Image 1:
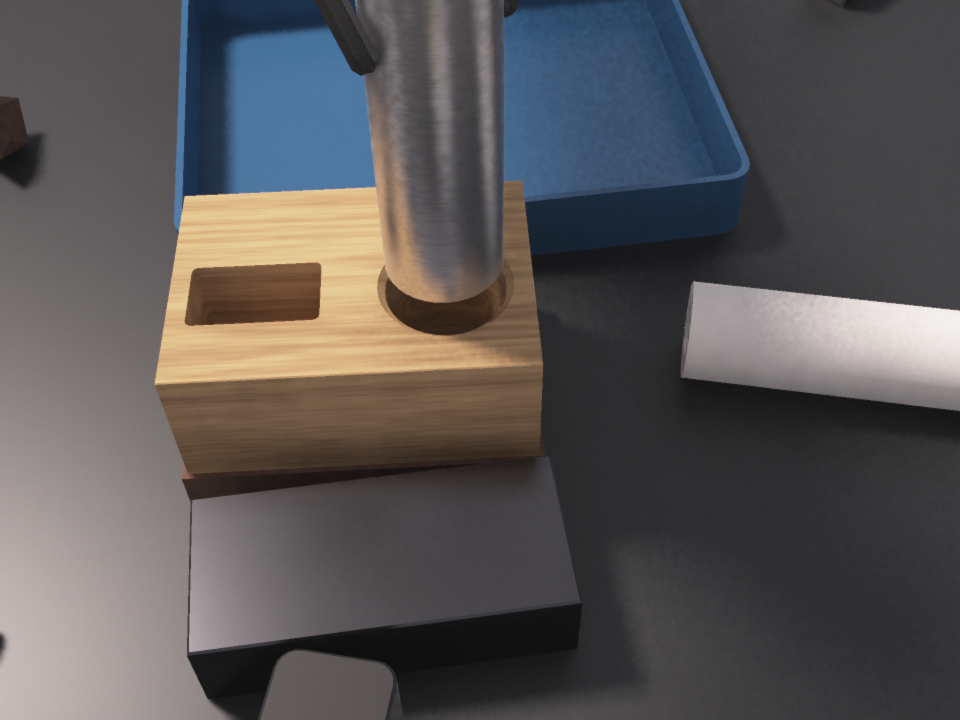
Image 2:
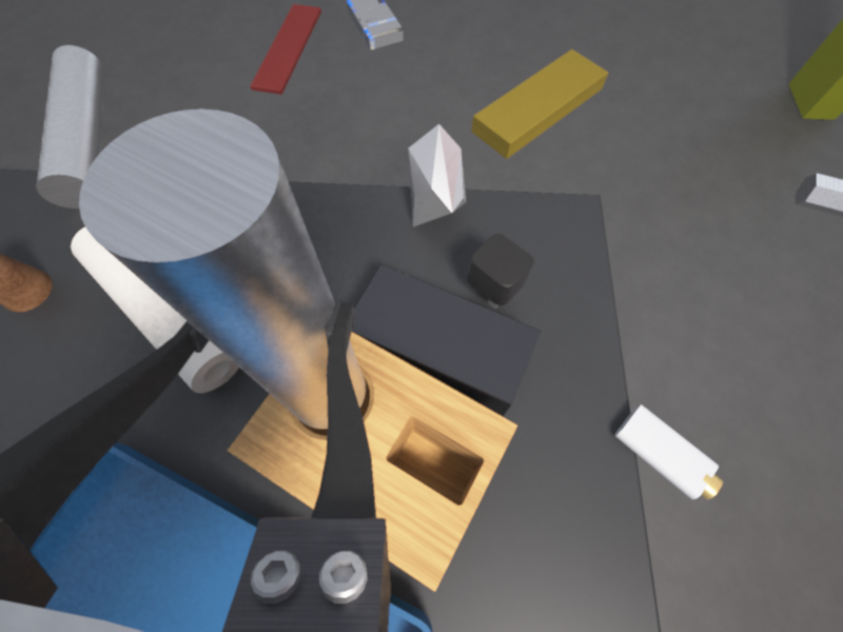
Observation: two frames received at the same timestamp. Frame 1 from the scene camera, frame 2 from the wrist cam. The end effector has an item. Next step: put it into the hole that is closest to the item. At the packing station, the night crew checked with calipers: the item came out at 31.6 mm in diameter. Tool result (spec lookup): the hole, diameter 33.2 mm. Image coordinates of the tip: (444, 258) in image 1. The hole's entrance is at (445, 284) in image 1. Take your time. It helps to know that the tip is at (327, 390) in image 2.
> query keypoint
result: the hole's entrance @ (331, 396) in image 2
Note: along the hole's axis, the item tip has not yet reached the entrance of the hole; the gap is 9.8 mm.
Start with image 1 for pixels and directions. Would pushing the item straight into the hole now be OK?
Yes. It's lined up and straight, so slide it straight in.

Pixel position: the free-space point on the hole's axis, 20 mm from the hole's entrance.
(442, 230)

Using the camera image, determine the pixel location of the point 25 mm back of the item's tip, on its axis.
(440, 187)

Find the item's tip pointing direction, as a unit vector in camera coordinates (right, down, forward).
[0.01, 0.64, 0.77]

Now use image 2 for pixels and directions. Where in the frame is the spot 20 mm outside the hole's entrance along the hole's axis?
(322, 383)

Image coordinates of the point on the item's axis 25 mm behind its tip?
(314, 371)

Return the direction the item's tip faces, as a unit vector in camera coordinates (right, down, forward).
[0.00, 0.42, 0.91]

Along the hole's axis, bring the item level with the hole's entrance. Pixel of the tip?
(331, 396)

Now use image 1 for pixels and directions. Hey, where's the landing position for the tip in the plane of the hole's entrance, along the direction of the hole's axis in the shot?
(445, 284)

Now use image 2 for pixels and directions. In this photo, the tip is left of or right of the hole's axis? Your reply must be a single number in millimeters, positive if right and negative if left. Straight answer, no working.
0.0

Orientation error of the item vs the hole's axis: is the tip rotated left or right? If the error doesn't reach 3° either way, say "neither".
neither
